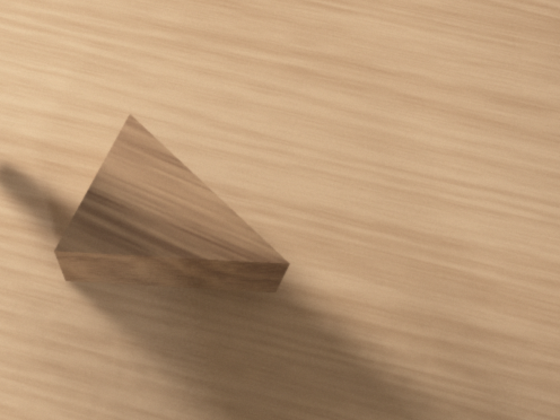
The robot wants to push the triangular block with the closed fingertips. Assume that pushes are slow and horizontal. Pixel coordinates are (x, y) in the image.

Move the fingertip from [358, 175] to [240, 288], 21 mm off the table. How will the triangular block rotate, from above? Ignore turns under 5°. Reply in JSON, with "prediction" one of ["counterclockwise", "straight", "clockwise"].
{"prediction": "clockwise"}
